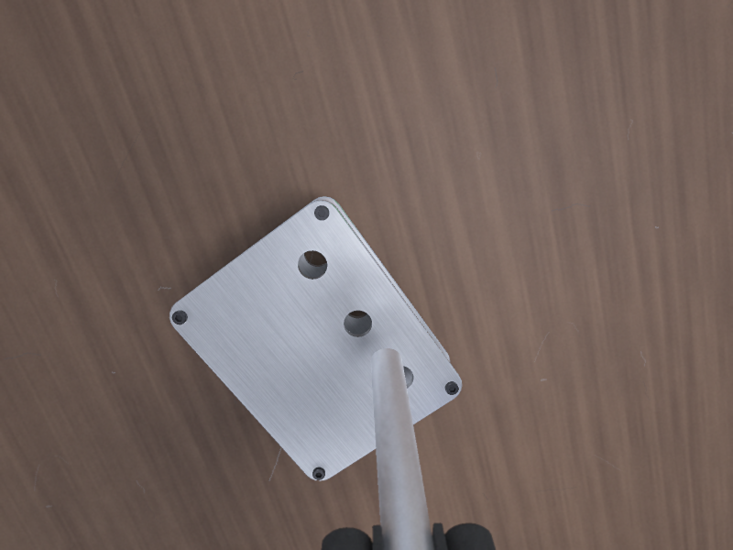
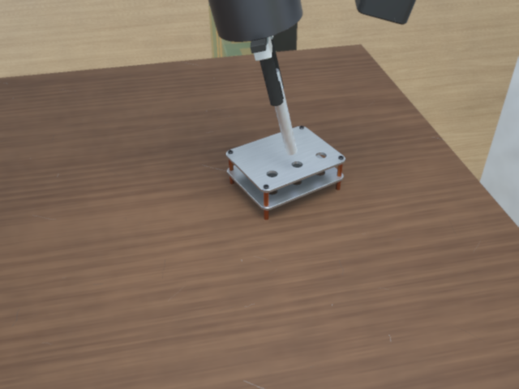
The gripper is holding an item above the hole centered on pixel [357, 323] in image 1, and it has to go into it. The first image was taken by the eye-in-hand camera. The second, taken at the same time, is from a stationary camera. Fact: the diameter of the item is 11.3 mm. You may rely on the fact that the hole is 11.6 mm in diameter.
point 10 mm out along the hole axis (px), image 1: (358, 333)
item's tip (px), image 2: (291, 151)
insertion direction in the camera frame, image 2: [0.01, 0.78, 0.62]

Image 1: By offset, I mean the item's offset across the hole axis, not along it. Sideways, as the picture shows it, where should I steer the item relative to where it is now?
Further left

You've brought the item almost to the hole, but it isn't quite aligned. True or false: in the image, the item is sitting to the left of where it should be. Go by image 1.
False
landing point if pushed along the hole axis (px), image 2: (291, 169)

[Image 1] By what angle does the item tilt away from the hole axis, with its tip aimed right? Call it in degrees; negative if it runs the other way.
1
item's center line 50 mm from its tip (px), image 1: (401, 488)
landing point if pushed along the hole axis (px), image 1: (382, 337)
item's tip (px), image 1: (386, 361)
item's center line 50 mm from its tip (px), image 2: (281, 107)
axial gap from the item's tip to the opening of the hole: 21.8 mm

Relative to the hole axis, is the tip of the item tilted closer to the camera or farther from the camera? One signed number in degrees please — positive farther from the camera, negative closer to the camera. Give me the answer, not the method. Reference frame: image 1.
-12
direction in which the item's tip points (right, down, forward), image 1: [-0.03, -0.45, 0.89]
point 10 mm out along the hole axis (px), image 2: (297, 156)

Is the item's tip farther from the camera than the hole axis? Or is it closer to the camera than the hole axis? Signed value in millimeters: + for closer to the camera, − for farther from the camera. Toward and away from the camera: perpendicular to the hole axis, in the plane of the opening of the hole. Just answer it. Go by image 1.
-6.9

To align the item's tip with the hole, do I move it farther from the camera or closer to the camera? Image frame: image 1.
closer
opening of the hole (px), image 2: (297, 164)

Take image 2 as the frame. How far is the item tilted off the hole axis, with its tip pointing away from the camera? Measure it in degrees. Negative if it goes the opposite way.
0

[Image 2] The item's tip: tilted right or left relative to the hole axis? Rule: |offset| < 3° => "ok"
right
